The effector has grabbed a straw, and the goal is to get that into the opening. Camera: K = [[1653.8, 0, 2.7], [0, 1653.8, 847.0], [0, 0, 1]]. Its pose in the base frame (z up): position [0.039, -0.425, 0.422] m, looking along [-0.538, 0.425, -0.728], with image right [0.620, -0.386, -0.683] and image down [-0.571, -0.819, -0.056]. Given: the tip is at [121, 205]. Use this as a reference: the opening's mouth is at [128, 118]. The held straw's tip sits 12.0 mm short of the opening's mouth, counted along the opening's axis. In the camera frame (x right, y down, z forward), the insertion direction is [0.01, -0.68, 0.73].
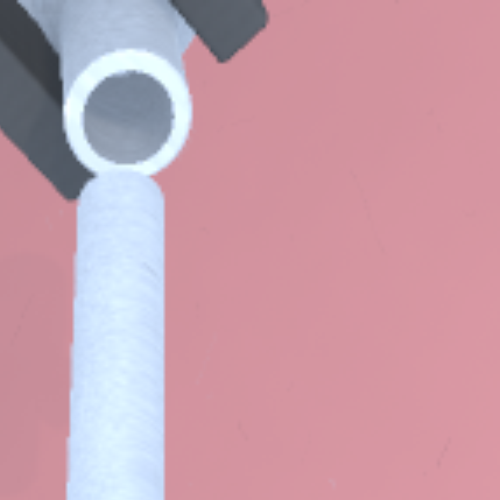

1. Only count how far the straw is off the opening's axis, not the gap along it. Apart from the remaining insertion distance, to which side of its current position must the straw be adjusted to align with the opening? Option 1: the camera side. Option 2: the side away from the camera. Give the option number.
1
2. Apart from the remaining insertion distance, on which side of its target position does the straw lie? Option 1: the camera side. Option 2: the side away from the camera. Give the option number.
2
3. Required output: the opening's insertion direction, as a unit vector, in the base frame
[0.00, 0.87, -0.50]
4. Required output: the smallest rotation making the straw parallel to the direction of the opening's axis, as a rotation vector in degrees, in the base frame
[-9, 8, 13]
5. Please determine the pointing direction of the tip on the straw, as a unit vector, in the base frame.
[0.26, 0.90, -0.34]
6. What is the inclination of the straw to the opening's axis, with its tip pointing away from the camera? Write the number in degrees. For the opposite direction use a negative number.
-17.0
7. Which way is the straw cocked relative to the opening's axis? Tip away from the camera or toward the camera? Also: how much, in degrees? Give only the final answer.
toward, 17.0°
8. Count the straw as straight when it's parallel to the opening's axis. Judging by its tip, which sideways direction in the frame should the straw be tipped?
Left
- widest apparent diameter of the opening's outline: 96 px
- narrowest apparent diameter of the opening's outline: 90 px
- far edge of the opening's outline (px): [133, 164]
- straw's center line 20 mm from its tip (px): [118, 336]
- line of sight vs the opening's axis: 19.4°
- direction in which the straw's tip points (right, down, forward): [0.05, -0.87, 0.49]
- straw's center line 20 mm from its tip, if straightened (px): [129, 284]
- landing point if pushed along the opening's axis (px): [116, 164]
